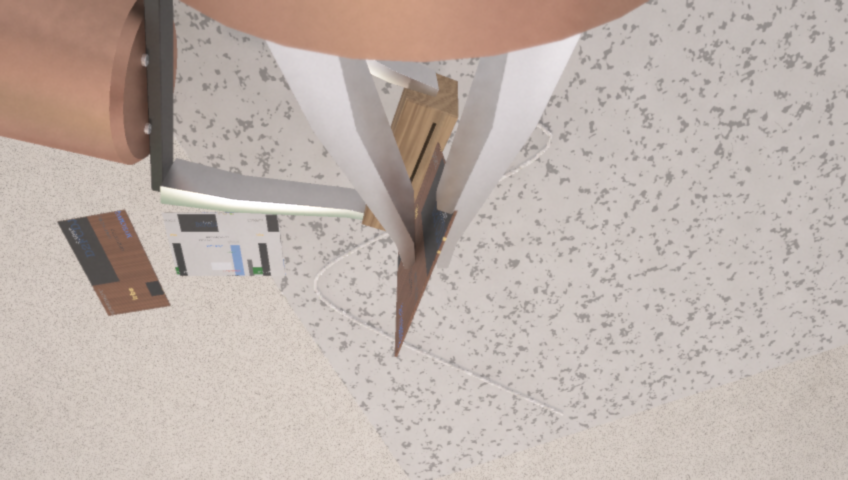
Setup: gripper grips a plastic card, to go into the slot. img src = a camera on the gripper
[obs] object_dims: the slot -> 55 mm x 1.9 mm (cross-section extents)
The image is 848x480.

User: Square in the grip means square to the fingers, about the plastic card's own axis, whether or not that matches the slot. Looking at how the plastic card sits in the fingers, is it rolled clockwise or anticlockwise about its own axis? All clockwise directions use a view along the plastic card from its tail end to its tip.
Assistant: clockwise

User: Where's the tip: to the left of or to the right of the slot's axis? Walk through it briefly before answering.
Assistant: Tip at (417, 197), slot at (414, 170)
Gap along the axis ≈ 19.4 mm
Pushed straight in, it lands at (419, 174)
Its miss has a component of 5.2 px to the right
Scale that way ≈ 2.02 px/mm
Offset = 5.2 / 2.02 = 2.6 mm
Answer: right

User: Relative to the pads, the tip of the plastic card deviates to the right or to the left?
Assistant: left

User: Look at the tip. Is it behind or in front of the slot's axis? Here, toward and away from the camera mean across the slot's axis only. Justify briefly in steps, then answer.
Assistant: Tip at (417, 197), slot at (414, 170)
Gap along the axis ≈ 19.4 mm
Pushed straight in, it lands at (419, 174)
Its miss has a component of 3.1 px away from the viewer
Scale that way ≈ 1.71 px/mm
Offset = 3.1 / 1.71 = 1.8 mm
Answer: behind

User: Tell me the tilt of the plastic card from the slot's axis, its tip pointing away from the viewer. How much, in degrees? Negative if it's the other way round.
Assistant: 19

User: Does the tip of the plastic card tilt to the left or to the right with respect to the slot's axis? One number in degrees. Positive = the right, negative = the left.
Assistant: -3
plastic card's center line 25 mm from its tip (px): (419, 215)
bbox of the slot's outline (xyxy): [396, 123, 436, 211]
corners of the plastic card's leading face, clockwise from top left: (436, 145), (438, 145), (400, 245), (398, 244)
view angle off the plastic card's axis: 18°
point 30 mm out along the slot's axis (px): (411, 207)
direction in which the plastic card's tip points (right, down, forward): [-0.03, -0.40, 0.92]
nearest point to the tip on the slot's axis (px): (412, 193)
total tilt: 19°
